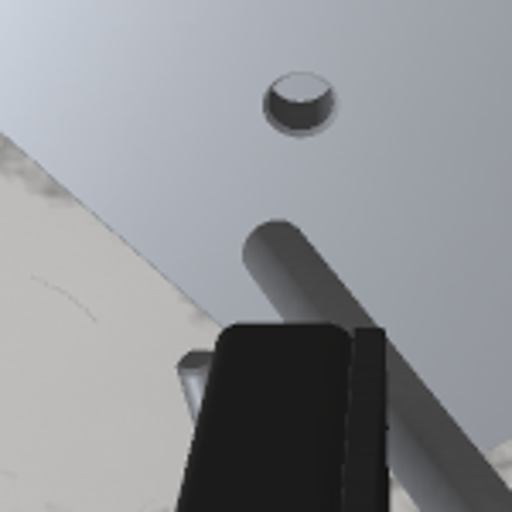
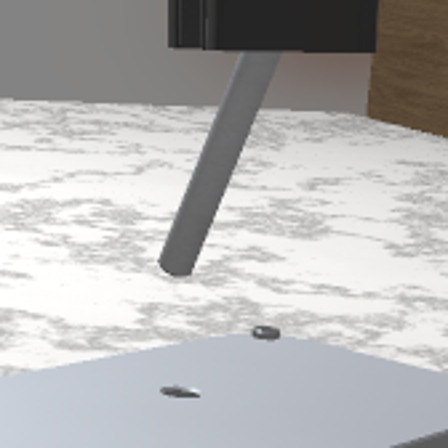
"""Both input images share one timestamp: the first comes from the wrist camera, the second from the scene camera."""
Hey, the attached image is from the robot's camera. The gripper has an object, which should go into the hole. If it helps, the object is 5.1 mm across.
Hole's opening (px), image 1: (301, 105)
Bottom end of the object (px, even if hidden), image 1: (272, 248)
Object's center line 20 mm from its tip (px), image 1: (350, 350)
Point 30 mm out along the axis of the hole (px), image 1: (302, 327)
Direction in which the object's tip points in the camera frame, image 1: [-0.36, -0.28, 0.89]
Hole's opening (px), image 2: (181, 392)
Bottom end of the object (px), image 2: (173, 270)
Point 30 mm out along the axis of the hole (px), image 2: (198, 183)
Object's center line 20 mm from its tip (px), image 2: (223, 146)
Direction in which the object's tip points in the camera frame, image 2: [-0.37, 0.80, 0.46]
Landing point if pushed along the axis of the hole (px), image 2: (164, 387)
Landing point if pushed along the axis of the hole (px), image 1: (273, 127)
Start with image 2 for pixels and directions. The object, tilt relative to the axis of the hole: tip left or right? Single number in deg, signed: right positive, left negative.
-16
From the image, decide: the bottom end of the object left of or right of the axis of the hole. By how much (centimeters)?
0.25 cm left
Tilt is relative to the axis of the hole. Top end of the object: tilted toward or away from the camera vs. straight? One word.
toward
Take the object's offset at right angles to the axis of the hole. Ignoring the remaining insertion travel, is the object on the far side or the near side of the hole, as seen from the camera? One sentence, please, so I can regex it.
It is on the far side.
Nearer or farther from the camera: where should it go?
nearer
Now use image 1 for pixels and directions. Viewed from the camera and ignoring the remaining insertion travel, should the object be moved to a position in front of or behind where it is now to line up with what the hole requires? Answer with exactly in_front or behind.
in_front
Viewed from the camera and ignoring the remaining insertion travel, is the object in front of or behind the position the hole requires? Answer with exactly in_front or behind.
behind
